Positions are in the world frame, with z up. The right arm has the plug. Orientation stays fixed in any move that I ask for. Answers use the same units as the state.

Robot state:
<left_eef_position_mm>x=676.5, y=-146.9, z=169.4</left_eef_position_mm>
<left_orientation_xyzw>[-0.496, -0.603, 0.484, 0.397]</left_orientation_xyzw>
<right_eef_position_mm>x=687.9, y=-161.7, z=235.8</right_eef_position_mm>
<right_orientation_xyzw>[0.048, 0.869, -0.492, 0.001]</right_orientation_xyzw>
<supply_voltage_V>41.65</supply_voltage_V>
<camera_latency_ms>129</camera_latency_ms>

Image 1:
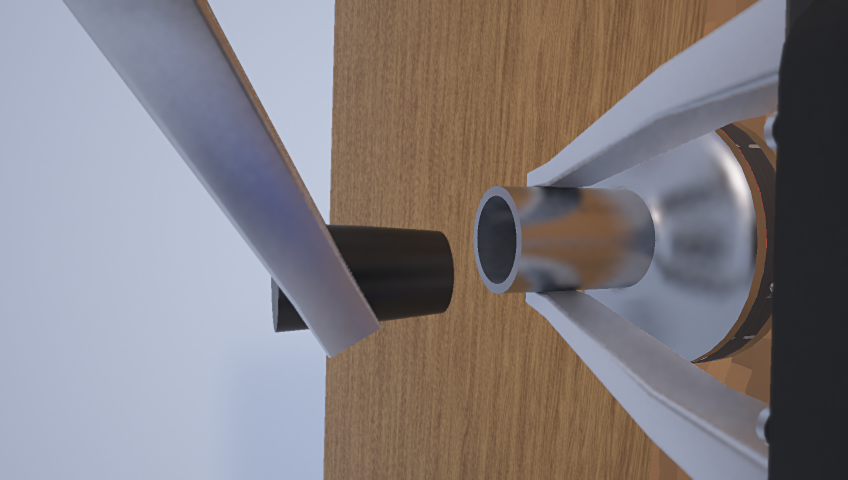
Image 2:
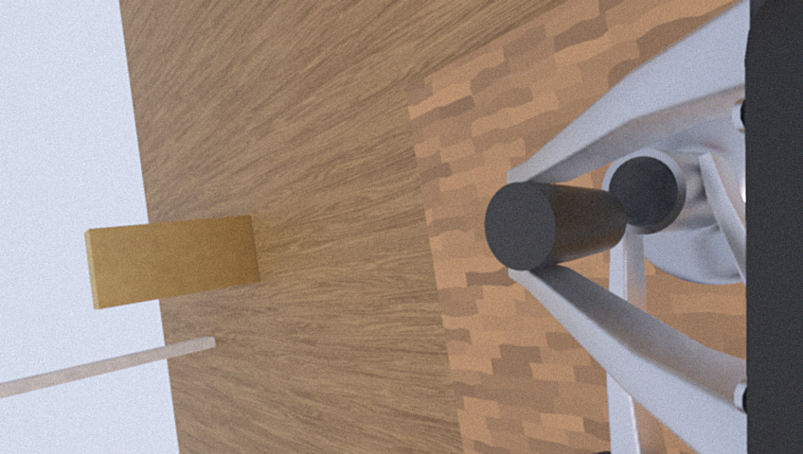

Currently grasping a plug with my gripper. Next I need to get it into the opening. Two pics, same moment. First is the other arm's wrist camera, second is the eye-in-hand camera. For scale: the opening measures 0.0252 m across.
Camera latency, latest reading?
129 ms
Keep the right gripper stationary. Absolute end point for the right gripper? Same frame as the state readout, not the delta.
x=687.9, y=-161.7, z=235.8
